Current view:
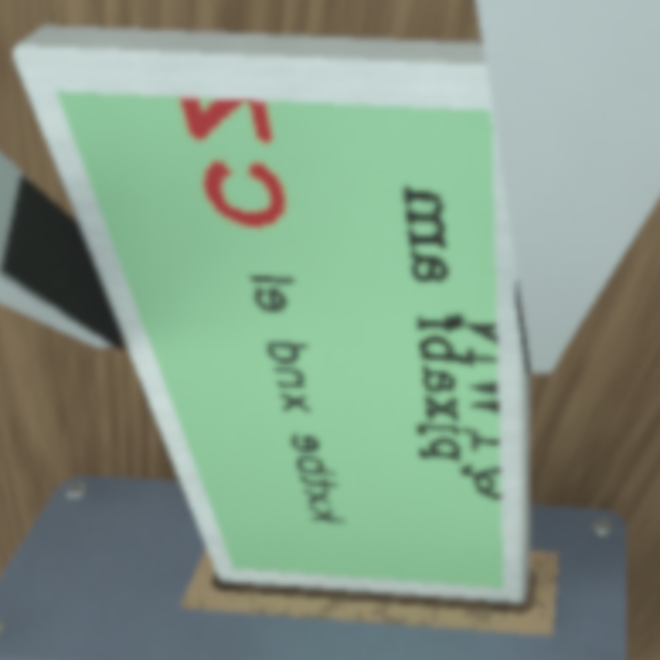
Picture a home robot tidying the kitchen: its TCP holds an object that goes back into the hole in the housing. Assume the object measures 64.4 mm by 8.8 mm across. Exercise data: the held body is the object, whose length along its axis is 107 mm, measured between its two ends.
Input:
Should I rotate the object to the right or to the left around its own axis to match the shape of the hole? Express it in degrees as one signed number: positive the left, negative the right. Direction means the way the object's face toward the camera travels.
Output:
0
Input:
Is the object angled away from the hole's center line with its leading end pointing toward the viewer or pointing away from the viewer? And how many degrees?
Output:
0°
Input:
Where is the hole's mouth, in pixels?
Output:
(375, 578)
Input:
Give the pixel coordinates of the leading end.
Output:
(375, 576)
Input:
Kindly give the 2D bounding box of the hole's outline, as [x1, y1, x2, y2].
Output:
[207, 544, 538, 614]
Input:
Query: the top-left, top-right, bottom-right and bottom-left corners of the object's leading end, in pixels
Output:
(234, 553), (524, 574), (521, 601), (223, 579)
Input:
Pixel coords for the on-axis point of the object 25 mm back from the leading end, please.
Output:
(359, 495)
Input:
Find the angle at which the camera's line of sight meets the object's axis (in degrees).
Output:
39°
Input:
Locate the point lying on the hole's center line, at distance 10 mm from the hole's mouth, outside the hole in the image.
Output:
(369, 547)
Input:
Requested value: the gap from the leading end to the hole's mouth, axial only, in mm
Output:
0.5 mm
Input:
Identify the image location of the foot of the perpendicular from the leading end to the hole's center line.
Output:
(375, 576)
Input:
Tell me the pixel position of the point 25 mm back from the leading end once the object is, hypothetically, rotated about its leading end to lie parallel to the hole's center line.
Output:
(359, 495)
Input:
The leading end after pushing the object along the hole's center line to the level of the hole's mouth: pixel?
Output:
(375, 578)
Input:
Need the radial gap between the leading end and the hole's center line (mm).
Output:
0.0 mm
